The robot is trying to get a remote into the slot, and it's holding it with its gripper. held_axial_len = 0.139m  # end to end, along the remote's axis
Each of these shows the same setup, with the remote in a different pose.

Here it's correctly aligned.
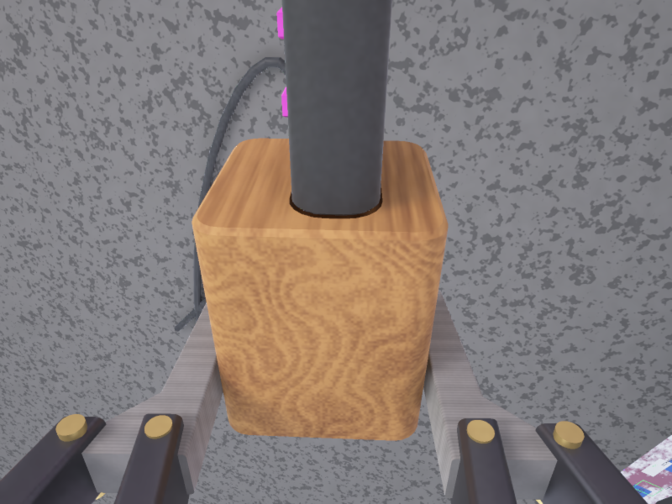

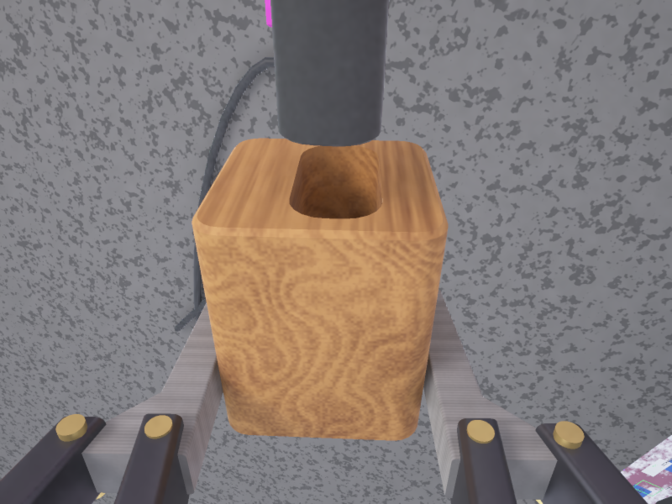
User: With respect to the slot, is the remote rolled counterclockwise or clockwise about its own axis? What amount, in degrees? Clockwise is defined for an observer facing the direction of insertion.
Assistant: Clockwise, 4 degrees

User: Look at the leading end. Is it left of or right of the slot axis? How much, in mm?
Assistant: Left, 0.4 mm

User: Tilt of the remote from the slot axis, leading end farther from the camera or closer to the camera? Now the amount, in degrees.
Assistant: 0 degrees

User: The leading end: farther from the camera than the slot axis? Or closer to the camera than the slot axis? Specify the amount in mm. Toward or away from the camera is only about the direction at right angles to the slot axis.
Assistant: Closer, 4.9 mm

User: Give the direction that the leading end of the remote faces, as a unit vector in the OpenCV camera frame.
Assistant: [0.00, 0.83, 0.55]

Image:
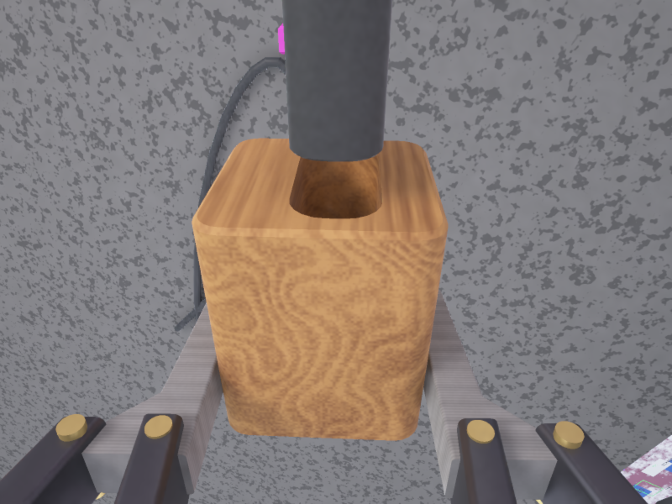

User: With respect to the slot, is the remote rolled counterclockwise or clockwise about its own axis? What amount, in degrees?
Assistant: 0 degrees

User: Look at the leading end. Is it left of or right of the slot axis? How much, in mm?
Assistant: 0.0 mm

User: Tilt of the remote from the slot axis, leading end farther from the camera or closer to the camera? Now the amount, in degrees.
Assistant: 0 degrees

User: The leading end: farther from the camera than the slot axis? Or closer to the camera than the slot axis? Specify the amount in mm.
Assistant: 0.0 mm

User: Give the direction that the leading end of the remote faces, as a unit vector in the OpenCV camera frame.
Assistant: [-0.01, 0.83, 0.55]

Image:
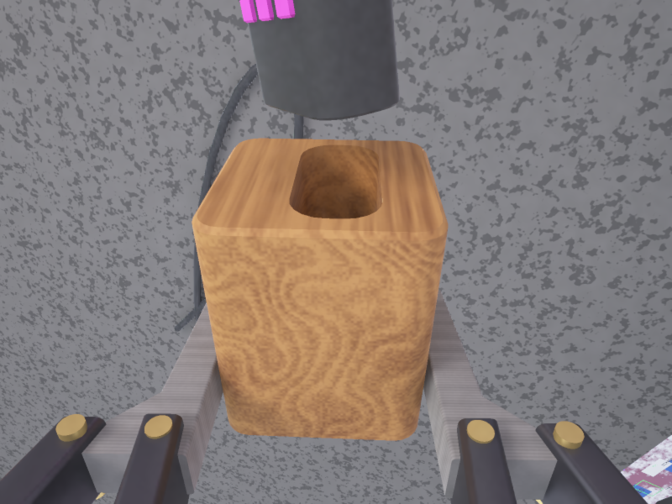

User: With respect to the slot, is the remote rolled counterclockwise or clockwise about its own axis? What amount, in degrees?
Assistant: Counterclockwise, 31 degrees

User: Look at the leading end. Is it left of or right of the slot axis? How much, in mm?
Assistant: Left, 2.3 mm

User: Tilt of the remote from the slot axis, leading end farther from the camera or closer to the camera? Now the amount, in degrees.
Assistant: Closer, 6 degrees

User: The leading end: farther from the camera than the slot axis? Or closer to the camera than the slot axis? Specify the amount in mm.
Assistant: Farther, 0.4 mm

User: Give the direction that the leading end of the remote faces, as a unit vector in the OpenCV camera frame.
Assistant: [0.14, 0.88, 0.46]

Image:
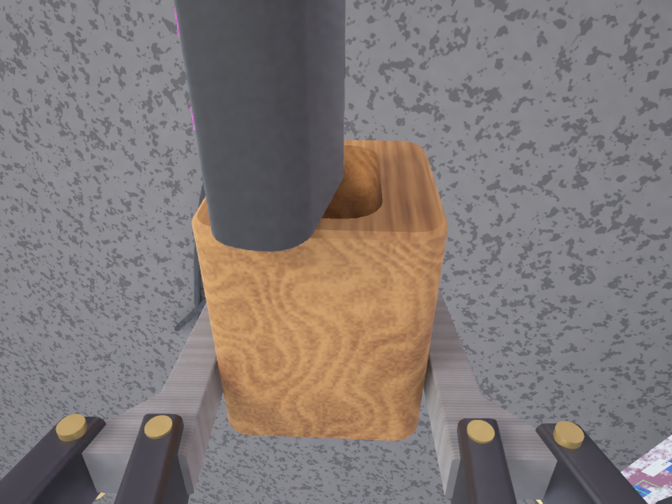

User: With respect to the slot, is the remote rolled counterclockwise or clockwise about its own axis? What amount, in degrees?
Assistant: Clockwise, 11 degrees

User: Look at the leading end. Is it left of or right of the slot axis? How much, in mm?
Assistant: Left, 10.0 mm

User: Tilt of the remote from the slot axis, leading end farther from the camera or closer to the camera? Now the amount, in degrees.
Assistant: 0 degrees

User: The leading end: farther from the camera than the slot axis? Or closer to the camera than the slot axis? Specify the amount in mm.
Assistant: Closer, 14.0 mm

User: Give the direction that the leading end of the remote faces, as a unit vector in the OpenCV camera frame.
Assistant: [0.00, 0.84, 0.55]

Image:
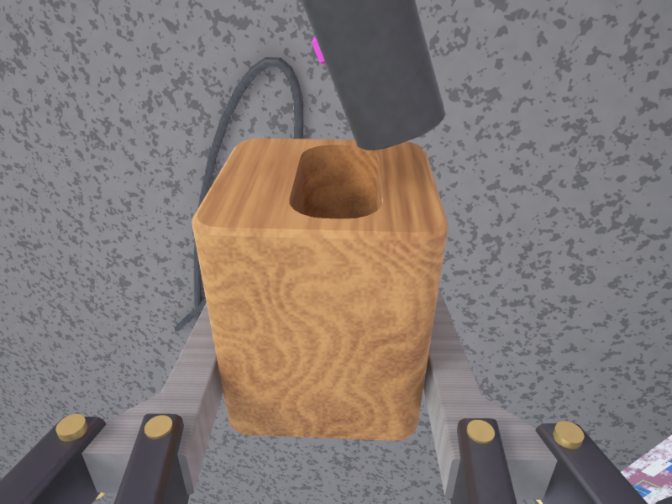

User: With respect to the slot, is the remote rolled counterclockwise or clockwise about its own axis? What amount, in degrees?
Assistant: 0 degrees

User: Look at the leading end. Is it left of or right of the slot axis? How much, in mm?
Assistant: Right, 10.9 mm

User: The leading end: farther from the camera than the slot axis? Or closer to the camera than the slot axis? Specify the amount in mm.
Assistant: Farther, 3.5 mm

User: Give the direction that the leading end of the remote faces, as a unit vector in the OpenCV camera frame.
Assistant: [0.37, 0.79, 0.50]
